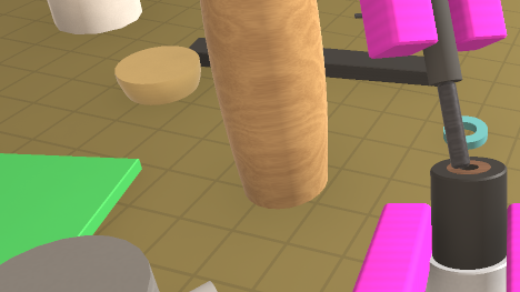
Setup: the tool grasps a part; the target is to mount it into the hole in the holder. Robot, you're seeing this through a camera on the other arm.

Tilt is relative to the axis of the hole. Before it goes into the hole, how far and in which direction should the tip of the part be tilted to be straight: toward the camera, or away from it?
16° away from the camera
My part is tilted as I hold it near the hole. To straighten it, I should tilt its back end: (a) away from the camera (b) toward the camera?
b
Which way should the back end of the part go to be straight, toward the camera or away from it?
Toward the camera, by 16°.
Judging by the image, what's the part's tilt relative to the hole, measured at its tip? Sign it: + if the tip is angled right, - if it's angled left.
10°
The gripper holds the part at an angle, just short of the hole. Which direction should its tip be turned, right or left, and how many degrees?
Left, 10 degrees
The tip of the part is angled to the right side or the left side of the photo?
It is angled to the right side.
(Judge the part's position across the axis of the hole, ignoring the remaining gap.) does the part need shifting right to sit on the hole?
yes
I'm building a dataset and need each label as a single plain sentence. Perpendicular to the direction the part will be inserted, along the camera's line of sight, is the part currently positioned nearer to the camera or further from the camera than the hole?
It is positioned nearer to the camera.
